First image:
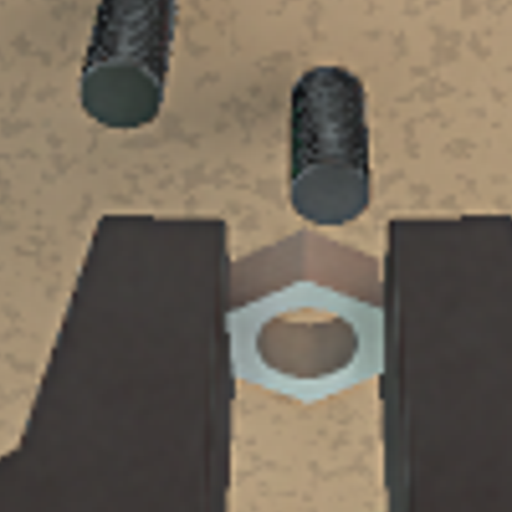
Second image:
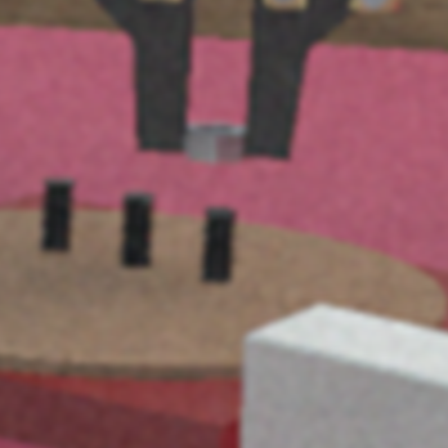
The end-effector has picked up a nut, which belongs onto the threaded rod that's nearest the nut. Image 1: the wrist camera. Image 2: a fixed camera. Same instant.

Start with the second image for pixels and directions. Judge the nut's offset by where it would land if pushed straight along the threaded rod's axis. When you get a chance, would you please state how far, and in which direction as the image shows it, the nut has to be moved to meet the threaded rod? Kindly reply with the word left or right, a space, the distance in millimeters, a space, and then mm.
right 1.6 mm
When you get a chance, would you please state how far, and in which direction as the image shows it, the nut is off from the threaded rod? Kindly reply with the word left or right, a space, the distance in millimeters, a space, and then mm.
left 1.6 mm
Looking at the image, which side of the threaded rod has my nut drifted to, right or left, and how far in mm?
Left, 1.6 mm
